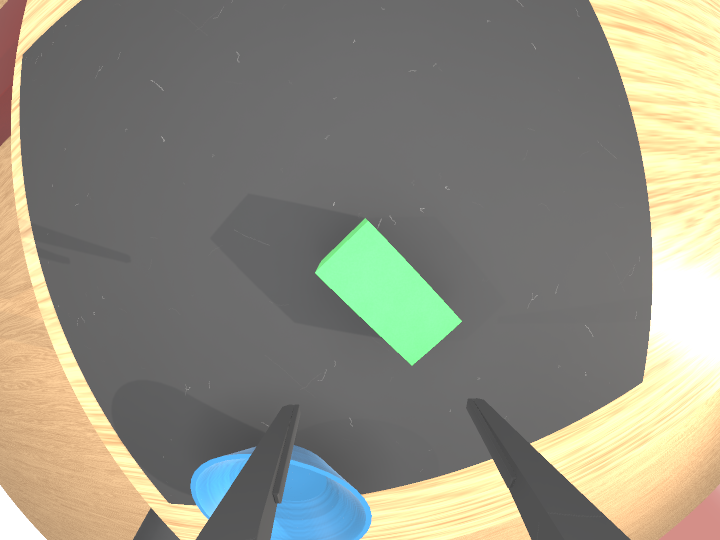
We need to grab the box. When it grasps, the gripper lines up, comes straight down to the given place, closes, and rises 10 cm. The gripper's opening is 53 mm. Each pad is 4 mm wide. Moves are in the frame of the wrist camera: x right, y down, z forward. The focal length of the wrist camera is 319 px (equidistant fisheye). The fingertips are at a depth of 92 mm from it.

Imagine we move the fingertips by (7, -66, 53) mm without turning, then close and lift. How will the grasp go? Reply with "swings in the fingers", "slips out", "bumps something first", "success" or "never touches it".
slips out
